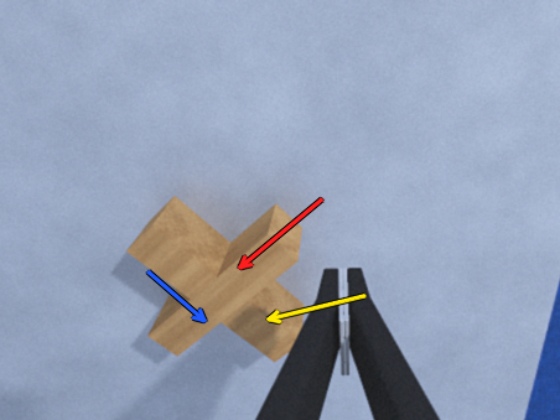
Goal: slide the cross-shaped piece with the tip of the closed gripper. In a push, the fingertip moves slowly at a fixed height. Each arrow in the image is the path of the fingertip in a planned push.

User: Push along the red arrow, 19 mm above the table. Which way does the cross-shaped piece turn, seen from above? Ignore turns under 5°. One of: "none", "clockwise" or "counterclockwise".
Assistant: none
